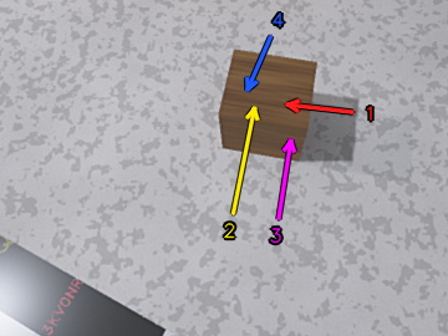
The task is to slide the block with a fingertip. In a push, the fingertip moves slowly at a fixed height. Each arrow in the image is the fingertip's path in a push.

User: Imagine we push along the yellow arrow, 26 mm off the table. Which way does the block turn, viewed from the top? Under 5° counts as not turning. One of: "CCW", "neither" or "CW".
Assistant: CW
